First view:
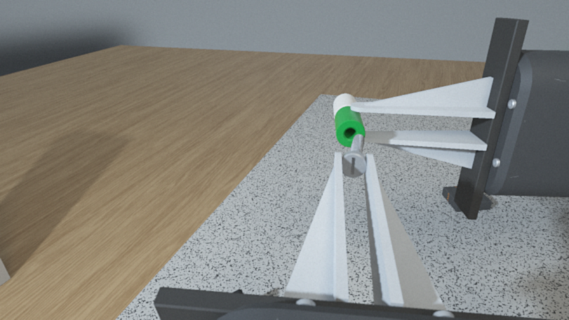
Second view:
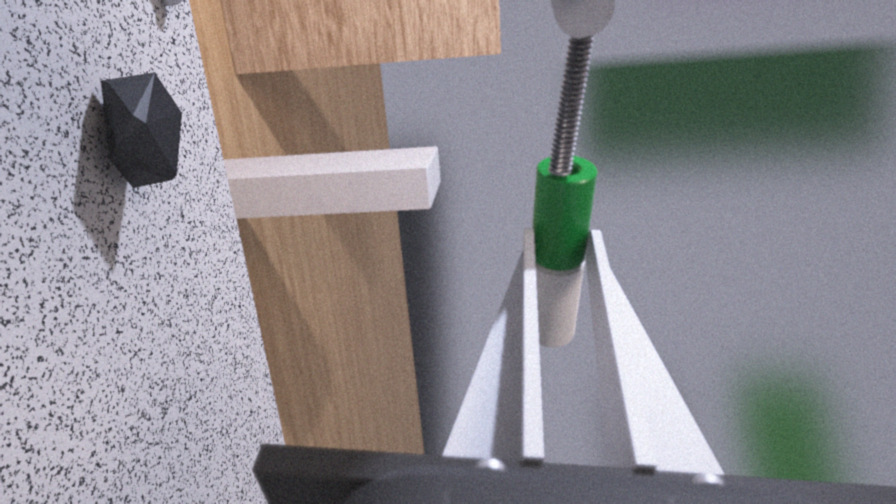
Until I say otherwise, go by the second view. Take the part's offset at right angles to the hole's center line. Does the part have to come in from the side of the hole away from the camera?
No

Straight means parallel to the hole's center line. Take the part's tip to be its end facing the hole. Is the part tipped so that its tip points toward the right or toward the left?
Its tip points toward the left.

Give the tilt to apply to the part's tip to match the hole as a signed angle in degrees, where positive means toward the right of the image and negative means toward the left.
+3°

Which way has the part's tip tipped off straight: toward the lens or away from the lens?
Toward the lens, by 9°.

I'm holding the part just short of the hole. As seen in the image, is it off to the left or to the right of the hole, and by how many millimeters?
To the left, 2 mm

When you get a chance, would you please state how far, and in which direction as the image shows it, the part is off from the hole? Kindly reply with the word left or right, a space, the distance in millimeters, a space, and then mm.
left 2 mm
